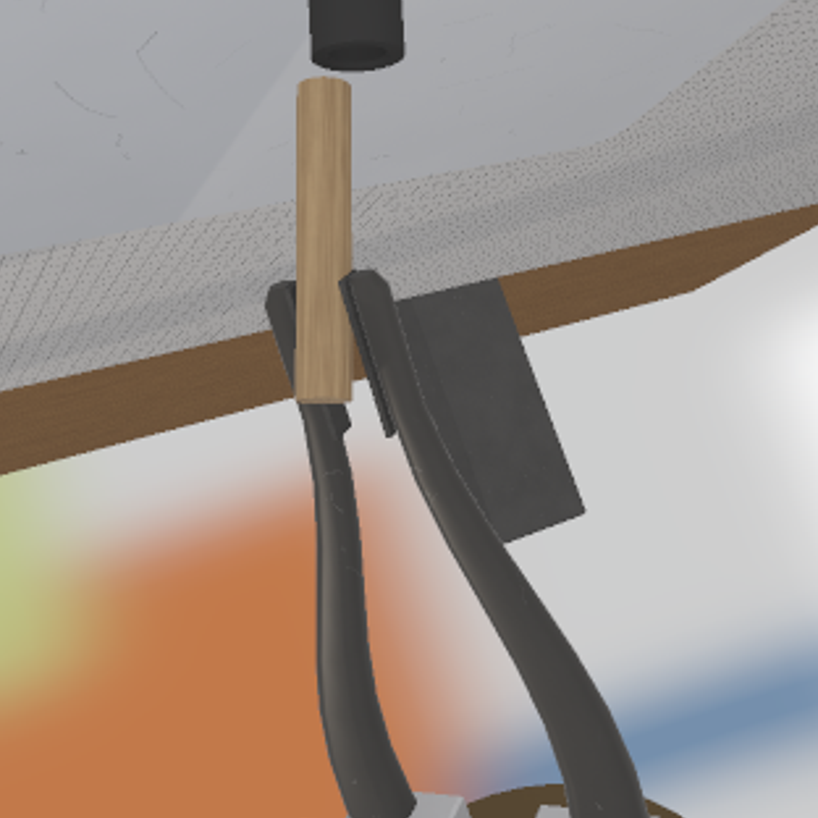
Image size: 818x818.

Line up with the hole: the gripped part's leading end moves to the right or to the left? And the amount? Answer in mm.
4 mm right

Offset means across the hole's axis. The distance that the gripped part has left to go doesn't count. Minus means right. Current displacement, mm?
4 mm

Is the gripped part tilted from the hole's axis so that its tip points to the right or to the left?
Right

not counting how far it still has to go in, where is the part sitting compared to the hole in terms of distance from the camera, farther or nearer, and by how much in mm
farther, 2 mm

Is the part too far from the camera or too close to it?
Too far from the camera, by 2 mm.

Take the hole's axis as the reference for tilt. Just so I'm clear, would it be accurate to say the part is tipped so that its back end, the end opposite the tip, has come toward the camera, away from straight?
Yes

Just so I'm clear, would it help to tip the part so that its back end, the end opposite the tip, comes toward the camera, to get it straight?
No
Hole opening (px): [358, 57]
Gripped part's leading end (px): [324, 87]
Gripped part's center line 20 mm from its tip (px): [324, 242]
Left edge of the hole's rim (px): [328, 58]
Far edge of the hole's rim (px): [358, 66]
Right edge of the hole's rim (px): [387, 55]
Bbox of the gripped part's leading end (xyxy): [297, 76, 351, 97]
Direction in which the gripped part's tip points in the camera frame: [-0.01, -0.98, 0.20]
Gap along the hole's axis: 3 mm
